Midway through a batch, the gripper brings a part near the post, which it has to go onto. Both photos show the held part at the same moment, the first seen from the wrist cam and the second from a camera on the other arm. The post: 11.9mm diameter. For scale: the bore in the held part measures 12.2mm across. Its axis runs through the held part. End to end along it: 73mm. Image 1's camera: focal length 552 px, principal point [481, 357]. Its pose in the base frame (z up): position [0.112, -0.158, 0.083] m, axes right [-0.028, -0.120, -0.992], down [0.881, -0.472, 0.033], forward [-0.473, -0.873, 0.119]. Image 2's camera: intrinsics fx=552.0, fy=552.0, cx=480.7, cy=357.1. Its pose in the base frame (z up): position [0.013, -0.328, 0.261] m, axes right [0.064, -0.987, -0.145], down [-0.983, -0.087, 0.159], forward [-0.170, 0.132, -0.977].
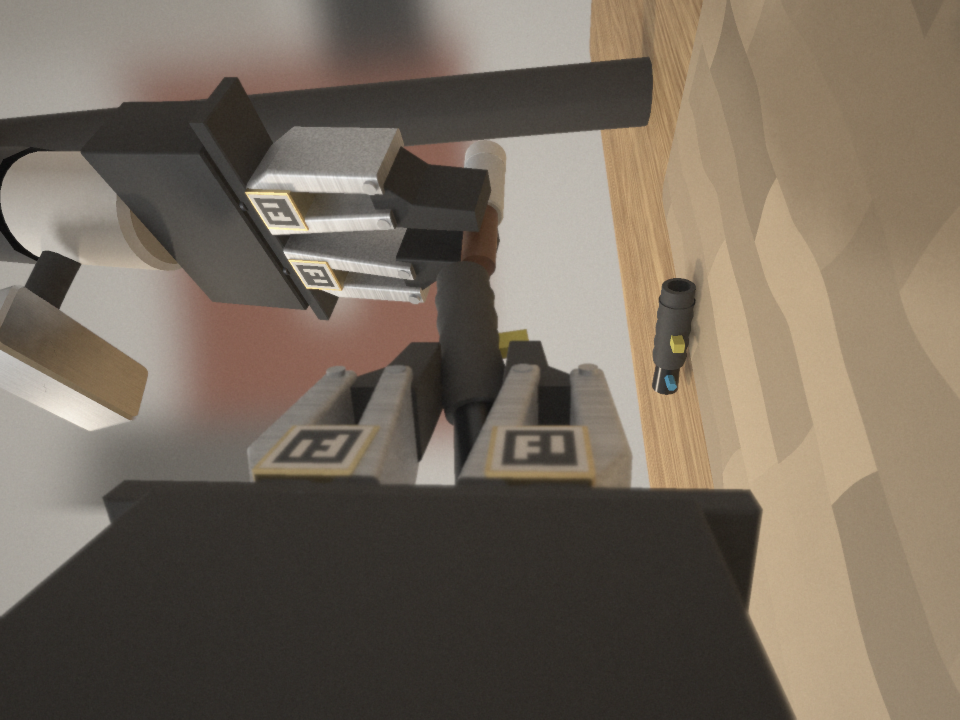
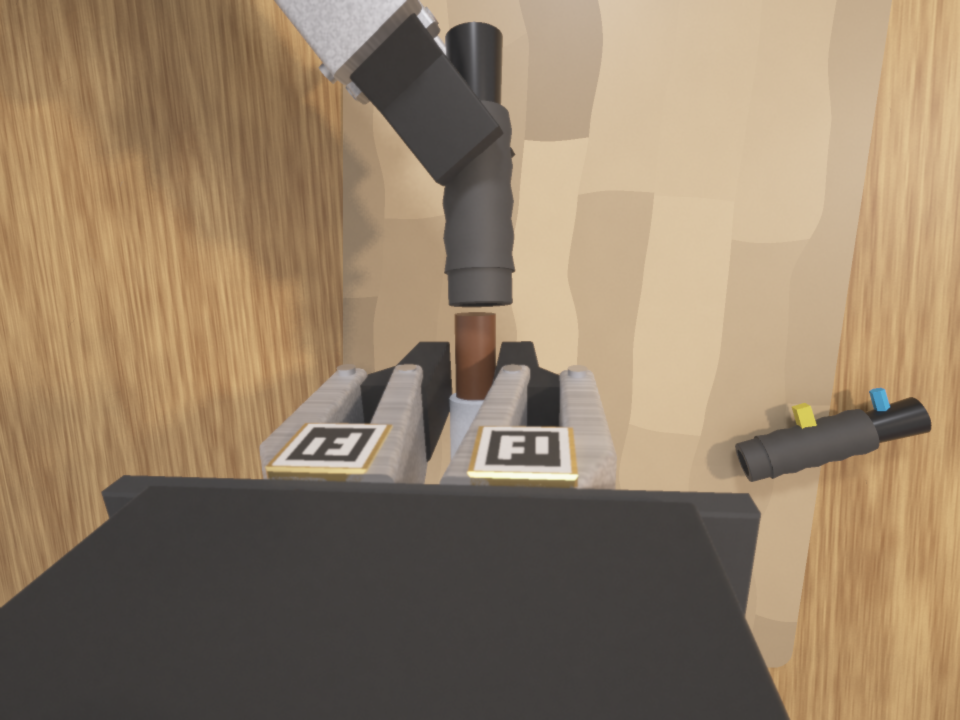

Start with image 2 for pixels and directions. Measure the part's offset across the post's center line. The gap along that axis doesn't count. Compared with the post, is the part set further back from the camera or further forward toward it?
Further forward
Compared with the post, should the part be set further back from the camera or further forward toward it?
Further back
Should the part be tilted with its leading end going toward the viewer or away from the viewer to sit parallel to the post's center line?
Away
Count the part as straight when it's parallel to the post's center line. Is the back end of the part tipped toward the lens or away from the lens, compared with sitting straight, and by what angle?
Away from the lens, 9°
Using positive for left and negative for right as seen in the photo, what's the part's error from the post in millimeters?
-1.6 mm
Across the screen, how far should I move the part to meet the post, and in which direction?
1.6 mm to the left
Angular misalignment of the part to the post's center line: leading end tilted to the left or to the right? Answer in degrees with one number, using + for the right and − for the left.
+1
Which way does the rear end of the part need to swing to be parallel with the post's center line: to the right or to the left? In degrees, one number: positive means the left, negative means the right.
-1
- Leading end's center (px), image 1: [462, 279]
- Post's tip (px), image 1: [478, 267]
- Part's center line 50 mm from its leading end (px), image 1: [476, 407]
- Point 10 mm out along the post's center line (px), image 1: [476, 290]
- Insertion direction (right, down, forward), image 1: [0.05, -0.85, 0.53]
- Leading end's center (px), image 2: [480, 304]
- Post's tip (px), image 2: [475, 314]
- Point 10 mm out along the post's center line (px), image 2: [474, 278]
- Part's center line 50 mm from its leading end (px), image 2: [476, 122]
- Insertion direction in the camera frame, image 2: [0.01, 0.98, 0.17]
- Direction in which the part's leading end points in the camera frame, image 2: [0.03, 1.00, 0.02]
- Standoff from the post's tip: 3.0 mm
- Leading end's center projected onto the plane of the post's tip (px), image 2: [480, 315]
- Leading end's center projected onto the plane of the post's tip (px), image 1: [463, 272]
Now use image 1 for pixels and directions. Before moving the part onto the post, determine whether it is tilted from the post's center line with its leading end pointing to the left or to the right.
Left
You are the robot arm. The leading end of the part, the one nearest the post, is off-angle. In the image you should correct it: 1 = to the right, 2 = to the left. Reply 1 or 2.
1
